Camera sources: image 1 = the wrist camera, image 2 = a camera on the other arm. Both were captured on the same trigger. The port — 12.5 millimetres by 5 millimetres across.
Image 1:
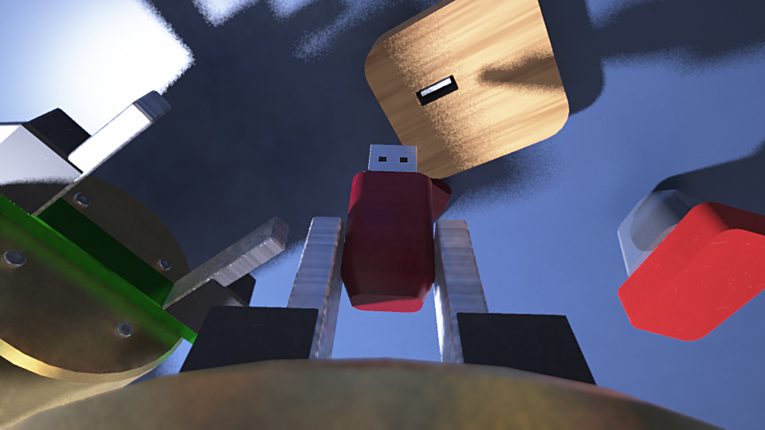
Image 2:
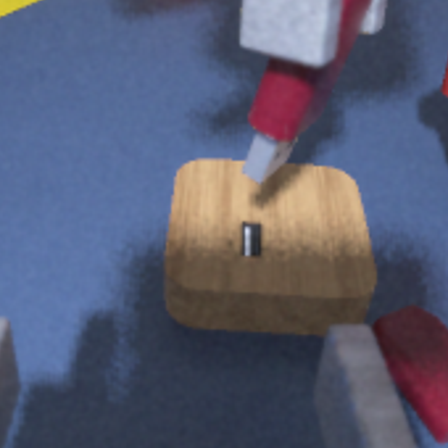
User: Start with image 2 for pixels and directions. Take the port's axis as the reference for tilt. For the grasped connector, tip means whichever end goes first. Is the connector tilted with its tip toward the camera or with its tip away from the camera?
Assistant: It's tilted 2° with its tip away from the camera.
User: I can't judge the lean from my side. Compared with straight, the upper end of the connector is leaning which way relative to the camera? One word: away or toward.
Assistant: toward
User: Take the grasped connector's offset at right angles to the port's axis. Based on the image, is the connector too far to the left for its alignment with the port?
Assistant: No
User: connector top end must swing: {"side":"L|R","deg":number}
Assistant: {"side":"L","deg":14}
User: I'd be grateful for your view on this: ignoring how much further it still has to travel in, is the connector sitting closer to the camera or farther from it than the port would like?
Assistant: closer
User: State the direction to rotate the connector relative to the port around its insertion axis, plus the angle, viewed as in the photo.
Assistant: counterclockwise, 30°
